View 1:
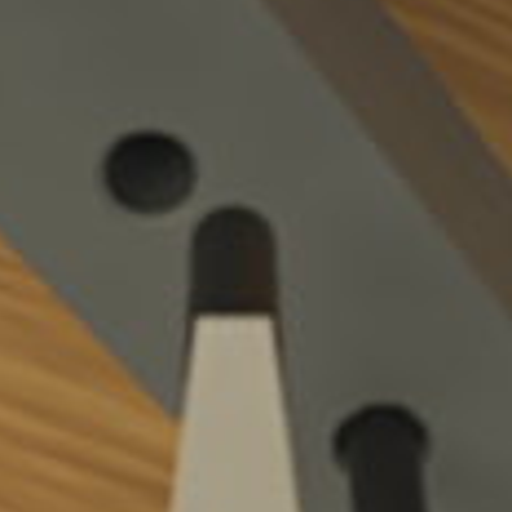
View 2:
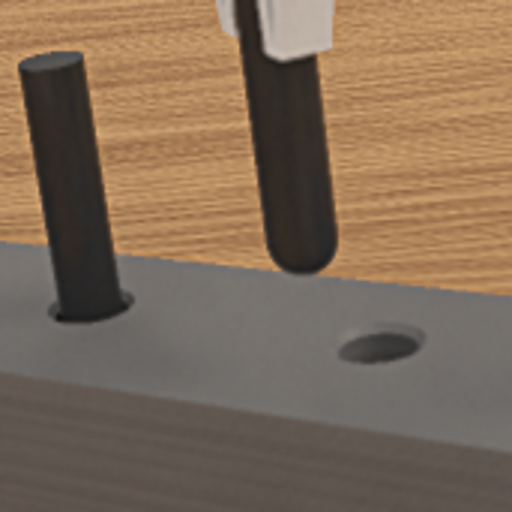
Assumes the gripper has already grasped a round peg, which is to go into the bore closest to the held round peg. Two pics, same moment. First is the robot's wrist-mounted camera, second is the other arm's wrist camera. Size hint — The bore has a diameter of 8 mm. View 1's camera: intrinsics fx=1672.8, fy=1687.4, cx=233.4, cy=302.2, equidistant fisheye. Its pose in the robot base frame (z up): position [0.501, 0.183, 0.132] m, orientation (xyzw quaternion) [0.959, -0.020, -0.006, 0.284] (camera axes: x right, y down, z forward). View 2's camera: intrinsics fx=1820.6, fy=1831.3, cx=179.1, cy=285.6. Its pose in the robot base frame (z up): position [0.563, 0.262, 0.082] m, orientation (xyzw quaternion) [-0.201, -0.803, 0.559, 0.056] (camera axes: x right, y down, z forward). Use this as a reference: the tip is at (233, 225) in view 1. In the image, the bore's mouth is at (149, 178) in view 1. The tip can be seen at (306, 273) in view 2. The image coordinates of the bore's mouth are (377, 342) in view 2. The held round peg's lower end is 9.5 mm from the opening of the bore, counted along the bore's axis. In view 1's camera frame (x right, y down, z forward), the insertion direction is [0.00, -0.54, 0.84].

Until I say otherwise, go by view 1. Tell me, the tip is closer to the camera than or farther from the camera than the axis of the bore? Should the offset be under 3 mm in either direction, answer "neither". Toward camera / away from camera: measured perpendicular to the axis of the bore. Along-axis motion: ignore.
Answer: neither

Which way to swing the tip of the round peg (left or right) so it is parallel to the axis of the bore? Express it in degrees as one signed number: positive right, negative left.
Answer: 0
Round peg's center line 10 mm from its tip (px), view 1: (233, 298)
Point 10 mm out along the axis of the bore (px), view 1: (144, 241)
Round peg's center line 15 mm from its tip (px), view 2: (286, 118)
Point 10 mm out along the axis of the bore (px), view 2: (367, 246)
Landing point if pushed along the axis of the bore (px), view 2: (317, 364)
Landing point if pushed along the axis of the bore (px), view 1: (233, 167)
